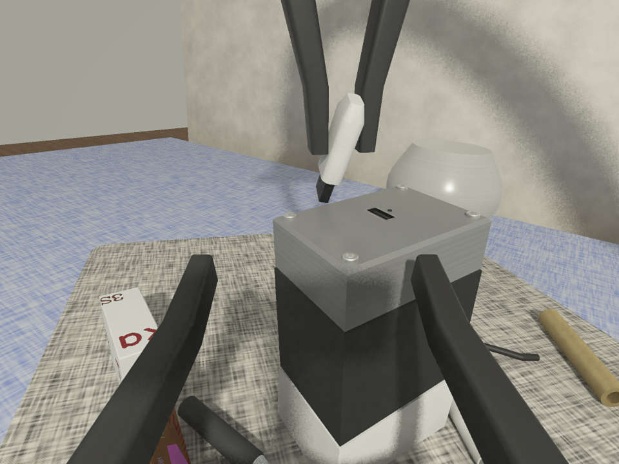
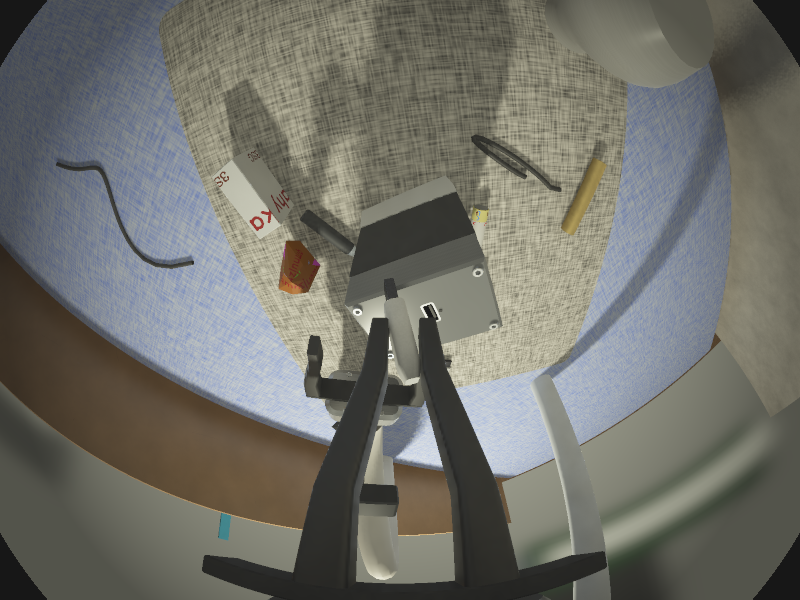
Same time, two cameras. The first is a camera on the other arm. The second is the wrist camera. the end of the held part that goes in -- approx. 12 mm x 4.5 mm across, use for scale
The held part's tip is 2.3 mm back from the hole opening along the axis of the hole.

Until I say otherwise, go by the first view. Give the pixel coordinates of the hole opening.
[380, 213]

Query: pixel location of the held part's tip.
[321, 194]

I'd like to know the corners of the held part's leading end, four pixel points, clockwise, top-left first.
[315, 186], [324, 187], [328, 203], [318, 202]

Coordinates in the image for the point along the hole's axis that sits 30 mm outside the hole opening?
[386, 143]

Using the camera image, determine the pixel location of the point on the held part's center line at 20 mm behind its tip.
[334, 159]

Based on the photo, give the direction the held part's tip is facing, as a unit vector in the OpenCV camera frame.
[-0.25, 0.71, 0.66]

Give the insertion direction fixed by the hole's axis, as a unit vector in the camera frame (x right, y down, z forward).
[0.01, 0.89, 0.45]

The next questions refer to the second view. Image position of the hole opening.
[431, 313]

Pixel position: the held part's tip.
[388, 285]

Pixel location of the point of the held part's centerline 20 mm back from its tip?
[397, 322]

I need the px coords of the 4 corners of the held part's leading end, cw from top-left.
[383, 278], [393, 277], [393, 291], [384, 292]

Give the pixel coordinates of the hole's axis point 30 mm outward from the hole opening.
[435, 358]

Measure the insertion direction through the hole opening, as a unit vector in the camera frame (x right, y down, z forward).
[0.00, -0.67, 0.75]

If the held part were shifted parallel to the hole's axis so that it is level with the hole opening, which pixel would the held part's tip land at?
[388, 282]

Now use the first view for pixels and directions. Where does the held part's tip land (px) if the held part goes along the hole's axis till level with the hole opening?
[321, 199]

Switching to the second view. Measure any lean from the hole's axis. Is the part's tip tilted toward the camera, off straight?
Yes.

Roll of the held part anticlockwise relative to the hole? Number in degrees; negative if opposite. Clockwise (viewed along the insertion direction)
-24

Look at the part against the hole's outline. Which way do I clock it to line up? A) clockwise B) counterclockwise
B

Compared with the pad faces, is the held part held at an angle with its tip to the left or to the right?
left

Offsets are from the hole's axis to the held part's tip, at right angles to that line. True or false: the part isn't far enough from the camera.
True

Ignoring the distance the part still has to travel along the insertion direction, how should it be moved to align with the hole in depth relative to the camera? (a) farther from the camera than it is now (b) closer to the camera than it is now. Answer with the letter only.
a

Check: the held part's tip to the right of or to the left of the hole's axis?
left

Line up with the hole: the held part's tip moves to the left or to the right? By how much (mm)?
20.7 mm right

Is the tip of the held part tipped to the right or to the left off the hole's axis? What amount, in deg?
12° left

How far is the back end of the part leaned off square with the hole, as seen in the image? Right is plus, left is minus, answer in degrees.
12°

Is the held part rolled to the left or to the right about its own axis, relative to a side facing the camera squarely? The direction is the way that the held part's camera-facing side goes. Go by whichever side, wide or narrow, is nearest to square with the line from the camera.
right
